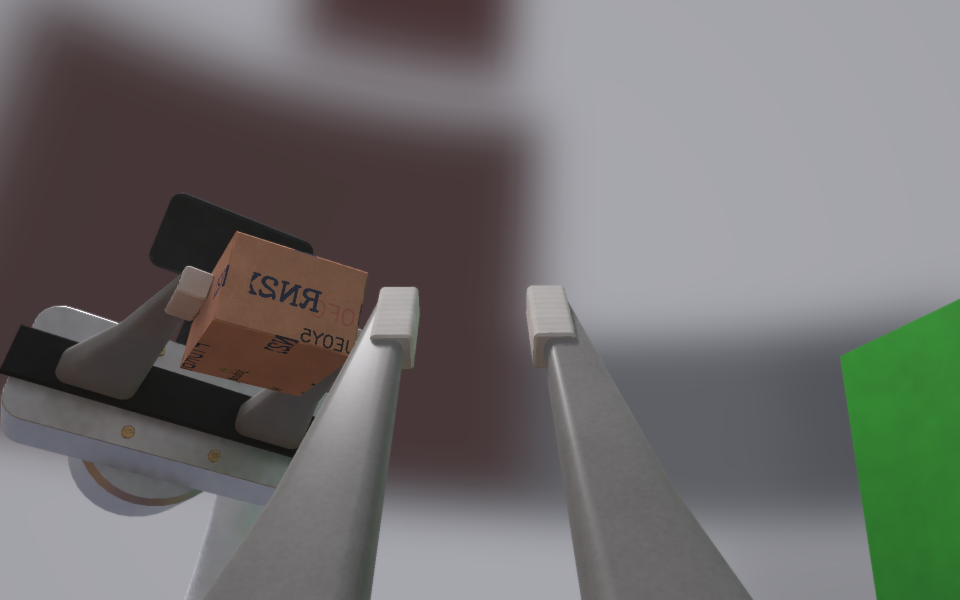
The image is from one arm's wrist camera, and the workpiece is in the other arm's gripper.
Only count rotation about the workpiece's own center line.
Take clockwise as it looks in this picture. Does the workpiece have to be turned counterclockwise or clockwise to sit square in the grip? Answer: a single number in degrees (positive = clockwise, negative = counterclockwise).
4
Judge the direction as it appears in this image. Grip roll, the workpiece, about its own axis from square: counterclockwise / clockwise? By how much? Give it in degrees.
4° counterclockwise
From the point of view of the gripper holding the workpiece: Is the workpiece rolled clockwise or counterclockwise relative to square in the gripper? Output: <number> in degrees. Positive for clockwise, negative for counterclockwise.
4
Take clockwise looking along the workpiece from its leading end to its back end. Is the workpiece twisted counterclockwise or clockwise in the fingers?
counterclockwise
